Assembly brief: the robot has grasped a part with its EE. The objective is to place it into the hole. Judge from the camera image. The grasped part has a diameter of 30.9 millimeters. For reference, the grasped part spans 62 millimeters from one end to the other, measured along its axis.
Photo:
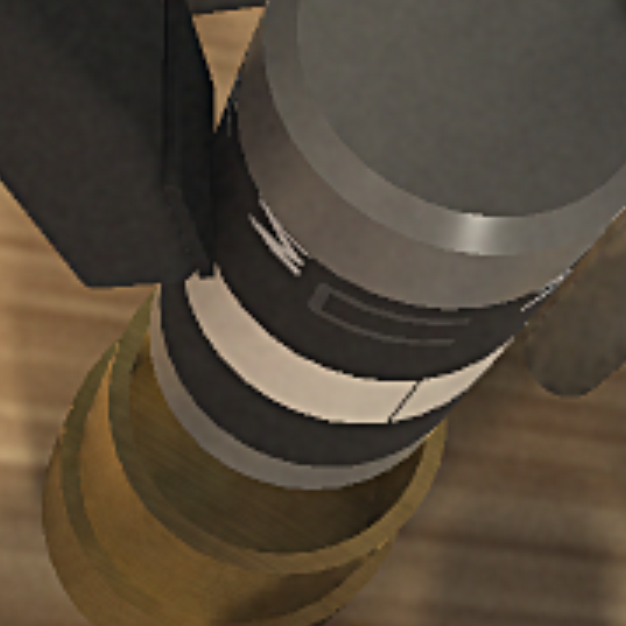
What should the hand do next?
Move the part 1.4 mm to the right and 1.0 mm toward the bottom of the picture. Then slide it straight in.
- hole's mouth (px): (282, 402)
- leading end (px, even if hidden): (304, 341)
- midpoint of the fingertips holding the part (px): (432, 163)
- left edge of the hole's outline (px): (130, 383)
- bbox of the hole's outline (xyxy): [129, 261, 427, 552]
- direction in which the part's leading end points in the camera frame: [-0.33, 0.47, 0.82]

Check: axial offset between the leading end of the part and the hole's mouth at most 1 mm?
no
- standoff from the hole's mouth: 15.3 mm
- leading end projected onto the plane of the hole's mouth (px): (270, 391)
